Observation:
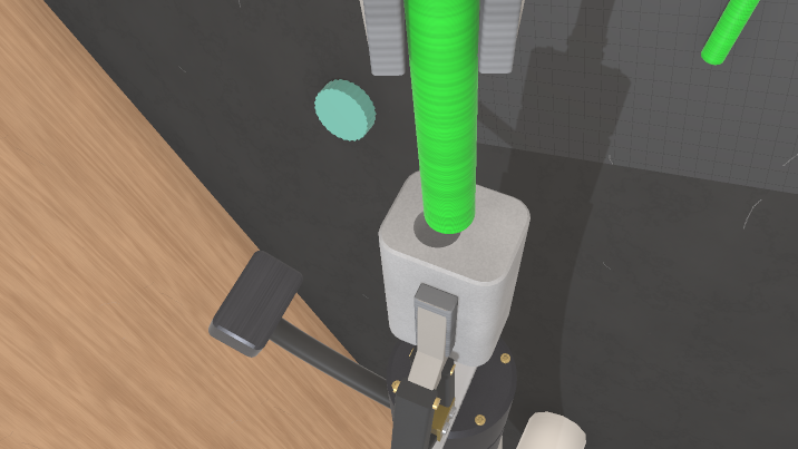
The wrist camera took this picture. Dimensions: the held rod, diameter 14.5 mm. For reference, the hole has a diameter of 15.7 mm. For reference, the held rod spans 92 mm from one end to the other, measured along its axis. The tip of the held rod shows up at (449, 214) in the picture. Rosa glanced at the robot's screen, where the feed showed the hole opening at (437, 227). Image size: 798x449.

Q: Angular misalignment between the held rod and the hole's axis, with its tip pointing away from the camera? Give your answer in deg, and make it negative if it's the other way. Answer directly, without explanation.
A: 0.9
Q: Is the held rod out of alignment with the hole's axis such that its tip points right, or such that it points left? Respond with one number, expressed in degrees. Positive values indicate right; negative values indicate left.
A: 2.5
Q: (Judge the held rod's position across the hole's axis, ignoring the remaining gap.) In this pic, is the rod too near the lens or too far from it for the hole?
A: Too near
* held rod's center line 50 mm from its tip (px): (445, 90)
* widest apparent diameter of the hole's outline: 48 px
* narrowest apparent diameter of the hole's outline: 40 px
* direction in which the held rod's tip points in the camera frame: [0.05, 0.47, 0.88]
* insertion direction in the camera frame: [0.00, 0.48, 0.88]
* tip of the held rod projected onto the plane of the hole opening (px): (447, 261)
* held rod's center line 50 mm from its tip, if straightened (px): (454, 88)
